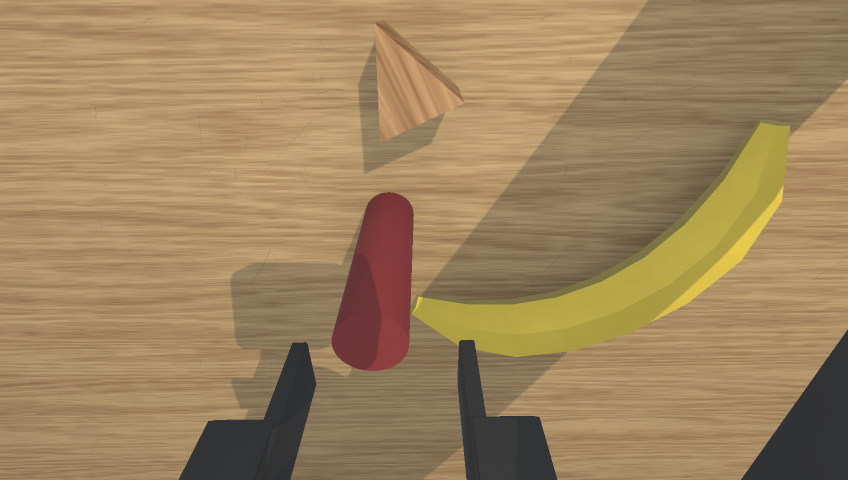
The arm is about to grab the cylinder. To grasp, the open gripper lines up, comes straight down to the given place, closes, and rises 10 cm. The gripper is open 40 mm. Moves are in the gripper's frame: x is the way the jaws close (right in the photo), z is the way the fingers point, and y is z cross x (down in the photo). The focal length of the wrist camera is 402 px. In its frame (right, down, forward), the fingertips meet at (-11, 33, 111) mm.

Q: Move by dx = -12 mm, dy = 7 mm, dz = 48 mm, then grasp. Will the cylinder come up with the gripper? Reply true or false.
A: true

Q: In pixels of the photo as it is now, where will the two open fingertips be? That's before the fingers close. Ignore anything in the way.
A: (314, 280) and (417, 279)

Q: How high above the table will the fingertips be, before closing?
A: 58 mm

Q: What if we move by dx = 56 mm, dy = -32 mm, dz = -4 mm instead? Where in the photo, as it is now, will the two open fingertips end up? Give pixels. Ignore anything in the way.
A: (535, 273) and (712, 271)

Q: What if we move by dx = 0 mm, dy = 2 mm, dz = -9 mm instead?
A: (306, 394) and (460, 392)
